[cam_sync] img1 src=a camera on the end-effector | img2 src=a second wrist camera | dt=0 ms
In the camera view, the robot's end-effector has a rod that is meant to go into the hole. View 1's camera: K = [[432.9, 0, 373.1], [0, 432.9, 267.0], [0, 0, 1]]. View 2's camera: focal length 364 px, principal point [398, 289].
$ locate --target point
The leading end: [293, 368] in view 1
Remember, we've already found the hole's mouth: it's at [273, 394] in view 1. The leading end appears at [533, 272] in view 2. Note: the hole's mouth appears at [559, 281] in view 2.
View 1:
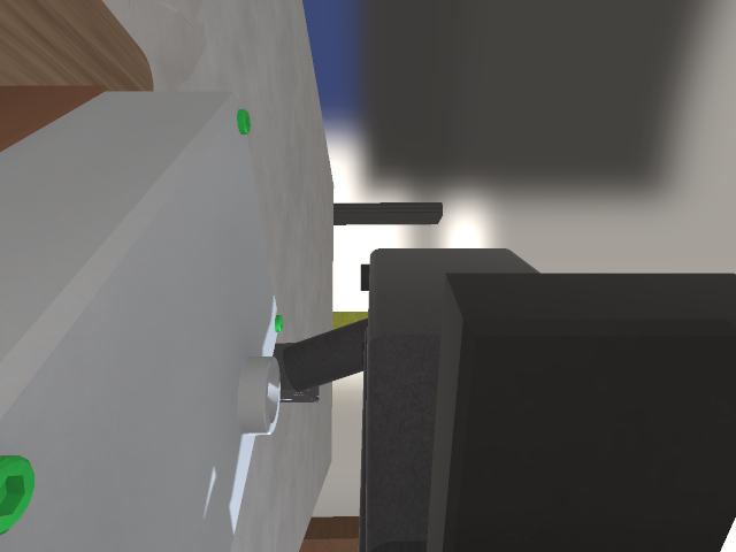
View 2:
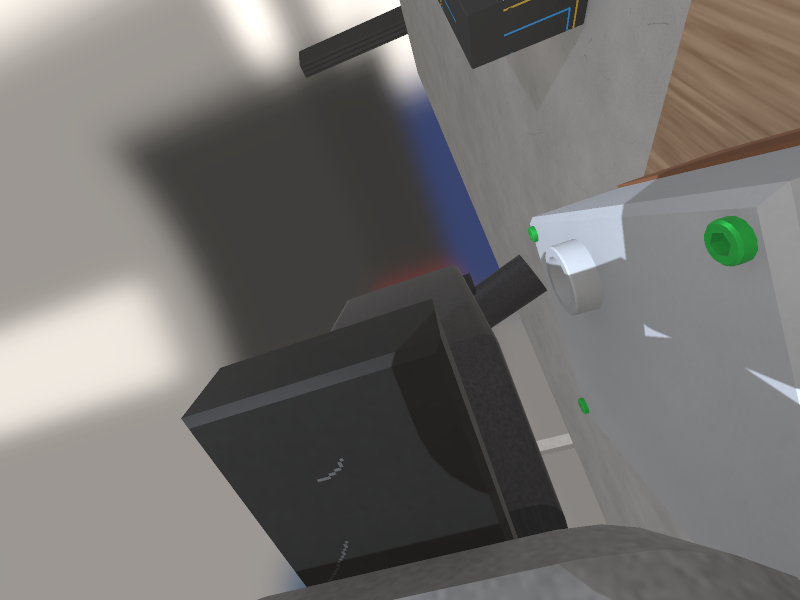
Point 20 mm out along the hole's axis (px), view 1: [353, 393]
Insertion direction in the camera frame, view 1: [-1.00, 0.01, -0.02]
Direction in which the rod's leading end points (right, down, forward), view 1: [-0.94, 0.34, 0.10]
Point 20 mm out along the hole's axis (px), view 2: [484, 304]
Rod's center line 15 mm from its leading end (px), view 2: [489, 302]
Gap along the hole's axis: 3.6 mm
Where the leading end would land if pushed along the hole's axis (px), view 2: [545, 268]
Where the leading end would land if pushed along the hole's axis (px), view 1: [280, 368]

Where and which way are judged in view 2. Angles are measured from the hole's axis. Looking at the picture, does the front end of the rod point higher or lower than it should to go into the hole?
higher

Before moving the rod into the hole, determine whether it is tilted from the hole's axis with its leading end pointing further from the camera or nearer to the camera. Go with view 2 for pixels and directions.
Nearer

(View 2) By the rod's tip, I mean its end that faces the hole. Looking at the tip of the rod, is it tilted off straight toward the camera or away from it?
Toward

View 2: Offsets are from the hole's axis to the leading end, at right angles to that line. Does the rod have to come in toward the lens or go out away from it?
in
